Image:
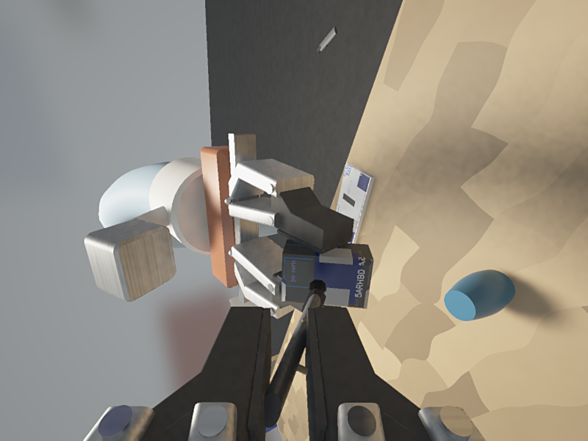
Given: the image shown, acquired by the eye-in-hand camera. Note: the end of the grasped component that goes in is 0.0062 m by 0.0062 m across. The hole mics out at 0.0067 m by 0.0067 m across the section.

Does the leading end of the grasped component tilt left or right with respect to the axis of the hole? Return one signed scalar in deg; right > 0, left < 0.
11
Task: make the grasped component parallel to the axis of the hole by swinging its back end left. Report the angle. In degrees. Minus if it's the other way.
-11
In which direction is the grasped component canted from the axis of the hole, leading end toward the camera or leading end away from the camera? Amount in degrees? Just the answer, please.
Away, 4°
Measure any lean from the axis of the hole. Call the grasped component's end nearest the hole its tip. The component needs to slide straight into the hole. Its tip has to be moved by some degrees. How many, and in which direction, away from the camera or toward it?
4 degrees, toward the camera.
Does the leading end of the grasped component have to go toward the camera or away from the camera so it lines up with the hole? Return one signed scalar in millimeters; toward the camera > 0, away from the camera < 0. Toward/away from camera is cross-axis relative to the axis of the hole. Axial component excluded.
-2.6
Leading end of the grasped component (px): x=317, y=296
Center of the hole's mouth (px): x=317, y=287
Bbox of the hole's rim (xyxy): [309, 279, 326, 294]
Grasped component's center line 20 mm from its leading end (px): x=302, y=331
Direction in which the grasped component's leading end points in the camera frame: [0.30, -0.27, 0.91]
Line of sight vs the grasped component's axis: 34°
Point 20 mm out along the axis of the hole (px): x=316, y=321
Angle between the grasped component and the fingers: 19°
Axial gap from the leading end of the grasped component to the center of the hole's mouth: 9.6 mm
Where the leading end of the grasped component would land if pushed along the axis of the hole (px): x=318, y=281
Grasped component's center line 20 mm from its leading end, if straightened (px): x=315, y=336
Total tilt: 12°
